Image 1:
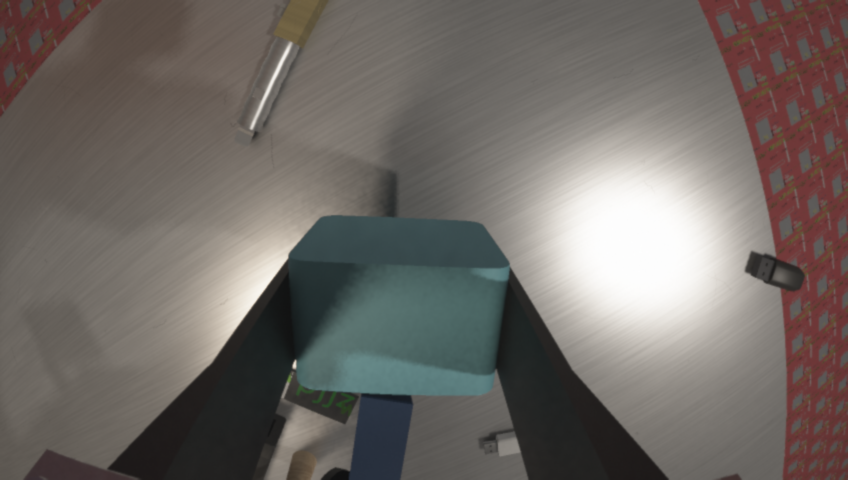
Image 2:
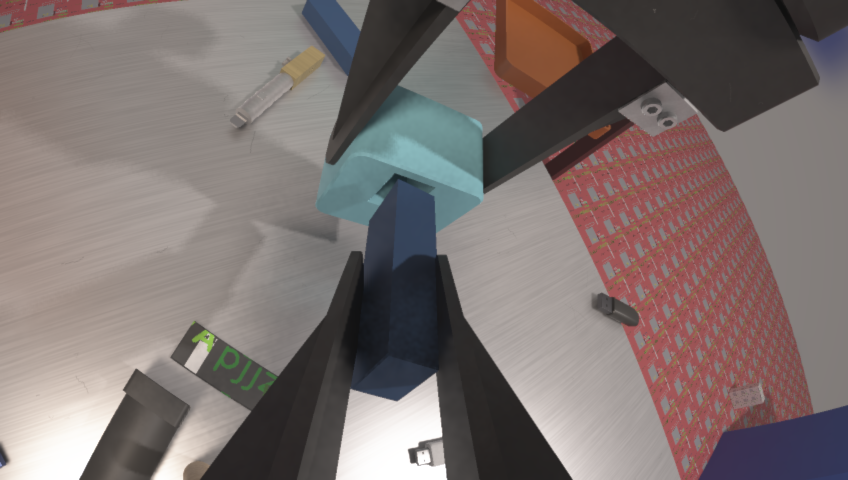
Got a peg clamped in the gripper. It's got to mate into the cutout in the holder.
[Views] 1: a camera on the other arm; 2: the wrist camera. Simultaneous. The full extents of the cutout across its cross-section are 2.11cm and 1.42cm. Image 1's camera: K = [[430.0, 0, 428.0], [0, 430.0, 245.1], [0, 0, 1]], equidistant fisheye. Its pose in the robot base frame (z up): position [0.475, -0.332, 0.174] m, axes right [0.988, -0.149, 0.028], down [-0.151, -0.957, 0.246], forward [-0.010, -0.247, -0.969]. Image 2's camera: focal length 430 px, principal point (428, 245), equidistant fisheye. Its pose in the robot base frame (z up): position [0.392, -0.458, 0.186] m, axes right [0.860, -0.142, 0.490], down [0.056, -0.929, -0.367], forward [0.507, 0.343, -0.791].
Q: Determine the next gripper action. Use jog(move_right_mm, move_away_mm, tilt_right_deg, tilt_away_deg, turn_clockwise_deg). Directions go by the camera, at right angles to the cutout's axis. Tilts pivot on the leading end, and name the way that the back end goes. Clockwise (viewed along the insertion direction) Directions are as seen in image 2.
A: jog(-0.8, 2.8, -2, 22, -1)

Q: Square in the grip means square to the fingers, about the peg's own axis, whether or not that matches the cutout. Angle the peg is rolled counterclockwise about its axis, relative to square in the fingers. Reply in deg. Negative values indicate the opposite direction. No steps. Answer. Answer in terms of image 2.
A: -28

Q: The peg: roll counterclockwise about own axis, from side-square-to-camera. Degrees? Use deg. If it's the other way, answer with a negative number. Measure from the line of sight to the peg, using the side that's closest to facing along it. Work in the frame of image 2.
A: -27
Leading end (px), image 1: (386, 388)
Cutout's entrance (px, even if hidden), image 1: (389, 363)
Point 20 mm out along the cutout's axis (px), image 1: (388, 418)
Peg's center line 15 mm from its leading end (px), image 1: (379, 437)
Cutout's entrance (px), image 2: (400, 194)
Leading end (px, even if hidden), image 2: (400, 208)
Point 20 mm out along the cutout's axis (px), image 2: (394, 247)
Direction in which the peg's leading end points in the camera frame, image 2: [-0.02, -0.70, 0.72]
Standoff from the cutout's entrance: 0.68 cm
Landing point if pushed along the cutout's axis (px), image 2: (402, 190)
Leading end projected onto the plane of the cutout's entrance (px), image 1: (387, 368)

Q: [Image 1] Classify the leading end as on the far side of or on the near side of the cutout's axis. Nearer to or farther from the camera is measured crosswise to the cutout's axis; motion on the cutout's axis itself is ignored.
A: Near side
